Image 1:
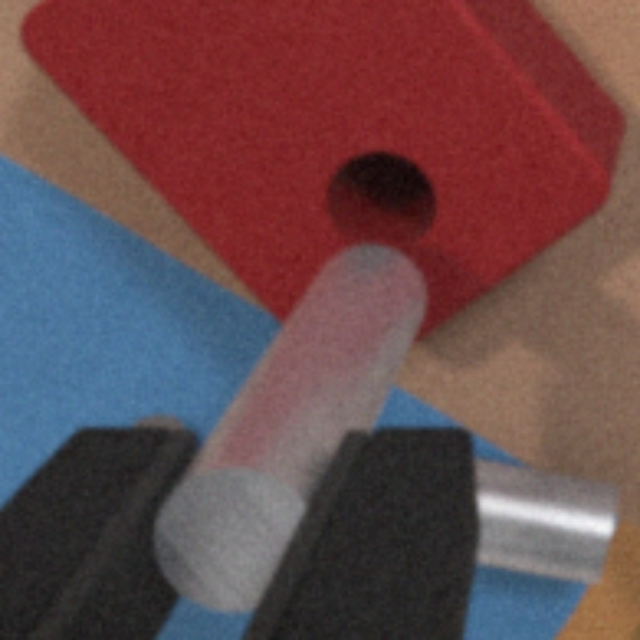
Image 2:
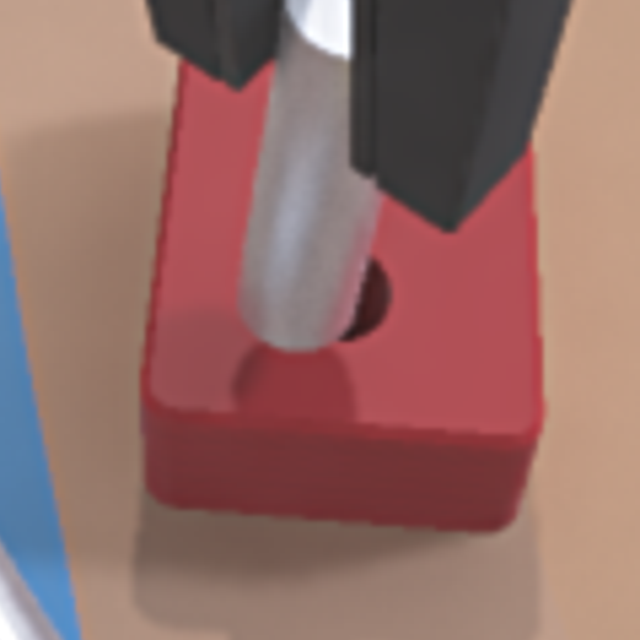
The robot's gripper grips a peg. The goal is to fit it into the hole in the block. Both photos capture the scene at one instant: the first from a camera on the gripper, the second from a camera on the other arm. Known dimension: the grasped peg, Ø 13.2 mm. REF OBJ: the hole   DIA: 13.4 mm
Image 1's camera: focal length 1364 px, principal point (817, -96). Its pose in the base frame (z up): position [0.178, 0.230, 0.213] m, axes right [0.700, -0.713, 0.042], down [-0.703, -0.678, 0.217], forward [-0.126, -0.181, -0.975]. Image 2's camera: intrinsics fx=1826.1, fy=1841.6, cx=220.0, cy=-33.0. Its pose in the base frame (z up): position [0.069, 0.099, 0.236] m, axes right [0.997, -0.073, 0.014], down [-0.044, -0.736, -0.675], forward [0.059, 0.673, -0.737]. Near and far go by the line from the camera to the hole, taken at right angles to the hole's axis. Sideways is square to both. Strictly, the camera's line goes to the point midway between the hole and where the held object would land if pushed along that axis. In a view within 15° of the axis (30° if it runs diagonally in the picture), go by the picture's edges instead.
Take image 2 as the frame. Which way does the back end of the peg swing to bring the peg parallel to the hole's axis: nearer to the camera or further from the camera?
Nearer

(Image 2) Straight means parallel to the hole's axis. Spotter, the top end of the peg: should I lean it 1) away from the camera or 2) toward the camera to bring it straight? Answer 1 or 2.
2

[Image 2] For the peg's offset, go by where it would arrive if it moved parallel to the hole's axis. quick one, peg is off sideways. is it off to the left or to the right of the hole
to the left

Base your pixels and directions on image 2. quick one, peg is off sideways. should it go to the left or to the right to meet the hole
to the right

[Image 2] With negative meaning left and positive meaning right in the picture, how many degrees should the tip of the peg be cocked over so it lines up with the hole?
4.3°

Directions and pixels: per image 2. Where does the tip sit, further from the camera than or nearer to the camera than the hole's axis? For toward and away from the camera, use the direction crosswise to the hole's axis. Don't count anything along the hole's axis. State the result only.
Nearer

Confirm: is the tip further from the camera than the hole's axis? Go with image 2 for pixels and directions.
No

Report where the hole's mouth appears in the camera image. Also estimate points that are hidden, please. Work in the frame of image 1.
(381, 202)

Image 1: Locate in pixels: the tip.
(370, 297)

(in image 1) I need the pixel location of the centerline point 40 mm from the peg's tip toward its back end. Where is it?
(263, 489)

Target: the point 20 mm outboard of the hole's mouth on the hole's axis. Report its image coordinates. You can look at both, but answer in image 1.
(332, 281)

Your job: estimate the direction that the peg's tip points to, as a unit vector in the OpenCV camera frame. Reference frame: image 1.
[-0.08, -0.15, 0.99]

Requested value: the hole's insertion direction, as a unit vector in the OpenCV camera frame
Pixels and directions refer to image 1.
[-0.04, -0.22, 0.98]

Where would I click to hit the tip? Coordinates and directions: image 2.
(295, 298)

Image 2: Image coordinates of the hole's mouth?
(334, 291)

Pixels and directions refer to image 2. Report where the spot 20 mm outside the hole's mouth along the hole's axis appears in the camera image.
(345, 189)

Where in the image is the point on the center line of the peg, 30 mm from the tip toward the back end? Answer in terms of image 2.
(332, 125)

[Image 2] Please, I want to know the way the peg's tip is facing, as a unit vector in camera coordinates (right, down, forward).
[-0.09, 0.69, 0.72]

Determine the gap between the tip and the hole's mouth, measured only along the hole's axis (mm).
9 mm

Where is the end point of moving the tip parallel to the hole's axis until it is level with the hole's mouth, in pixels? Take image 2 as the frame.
(291, 339)

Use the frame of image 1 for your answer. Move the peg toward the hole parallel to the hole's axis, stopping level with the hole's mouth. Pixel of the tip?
(389, 263)

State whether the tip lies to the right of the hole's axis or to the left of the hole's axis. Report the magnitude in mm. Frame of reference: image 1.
Right, 5 mm

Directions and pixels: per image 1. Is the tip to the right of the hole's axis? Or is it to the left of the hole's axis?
Right

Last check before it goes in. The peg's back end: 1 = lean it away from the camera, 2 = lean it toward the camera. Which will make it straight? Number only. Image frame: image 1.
1

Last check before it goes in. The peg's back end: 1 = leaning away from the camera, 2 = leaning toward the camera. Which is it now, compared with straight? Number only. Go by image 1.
2
